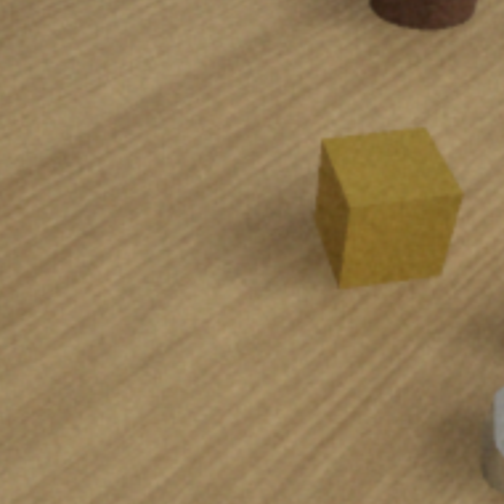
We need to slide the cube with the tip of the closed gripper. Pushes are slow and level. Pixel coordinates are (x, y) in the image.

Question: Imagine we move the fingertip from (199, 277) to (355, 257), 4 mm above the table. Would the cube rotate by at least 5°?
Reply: Yes.
